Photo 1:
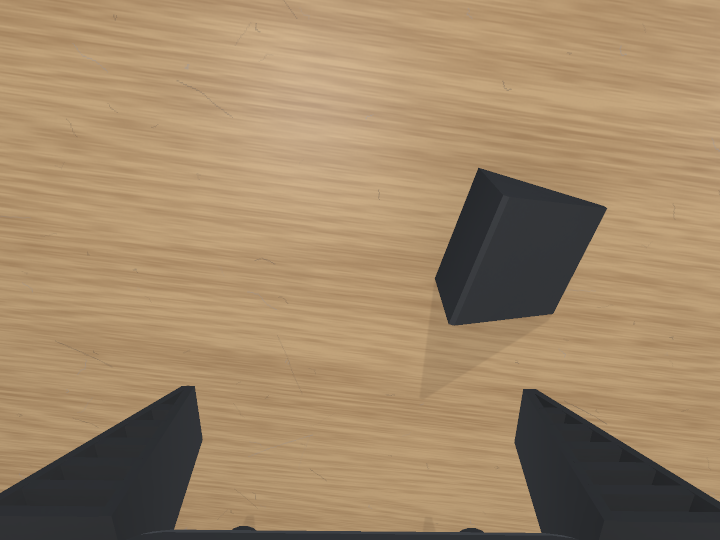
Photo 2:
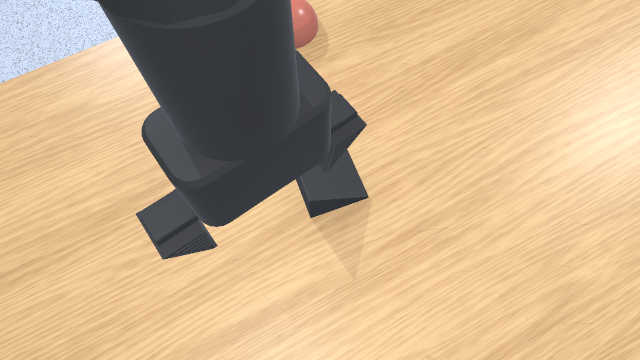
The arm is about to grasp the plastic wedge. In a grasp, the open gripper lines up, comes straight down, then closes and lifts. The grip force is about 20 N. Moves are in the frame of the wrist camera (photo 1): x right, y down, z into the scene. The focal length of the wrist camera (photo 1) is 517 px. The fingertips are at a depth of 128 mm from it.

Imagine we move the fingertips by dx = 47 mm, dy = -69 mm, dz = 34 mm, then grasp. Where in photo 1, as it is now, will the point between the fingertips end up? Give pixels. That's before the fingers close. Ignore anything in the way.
[508, 162]

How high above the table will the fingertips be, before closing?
24 mm

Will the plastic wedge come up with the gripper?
No

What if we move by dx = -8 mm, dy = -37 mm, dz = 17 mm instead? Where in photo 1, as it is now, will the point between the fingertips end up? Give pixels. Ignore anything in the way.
[331, 265]
